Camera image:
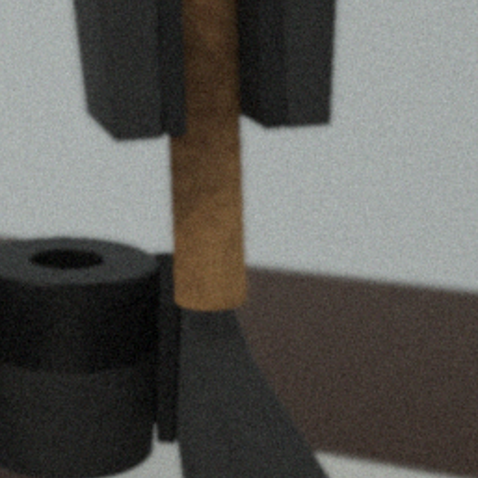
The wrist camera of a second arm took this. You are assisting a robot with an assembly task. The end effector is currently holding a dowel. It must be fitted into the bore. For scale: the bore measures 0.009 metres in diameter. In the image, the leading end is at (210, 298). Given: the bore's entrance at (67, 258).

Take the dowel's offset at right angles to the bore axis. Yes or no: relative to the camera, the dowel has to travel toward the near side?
No
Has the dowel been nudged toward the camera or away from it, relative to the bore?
Toward it
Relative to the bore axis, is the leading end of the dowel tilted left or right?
right
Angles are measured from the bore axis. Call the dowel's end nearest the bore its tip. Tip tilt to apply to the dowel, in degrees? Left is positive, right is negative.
+4°
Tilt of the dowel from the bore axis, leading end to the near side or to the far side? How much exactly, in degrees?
1 degree to the far side
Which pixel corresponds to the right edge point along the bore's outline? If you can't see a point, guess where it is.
(103, 259)
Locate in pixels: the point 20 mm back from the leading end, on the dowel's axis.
(203, 118)
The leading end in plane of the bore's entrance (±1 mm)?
yes
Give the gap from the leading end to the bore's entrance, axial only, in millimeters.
0.4
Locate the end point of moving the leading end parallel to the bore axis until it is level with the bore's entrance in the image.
(210, 302)
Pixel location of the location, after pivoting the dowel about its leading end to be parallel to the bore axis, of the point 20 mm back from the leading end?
(215, 118)
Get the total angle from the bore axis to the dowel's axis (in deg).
4
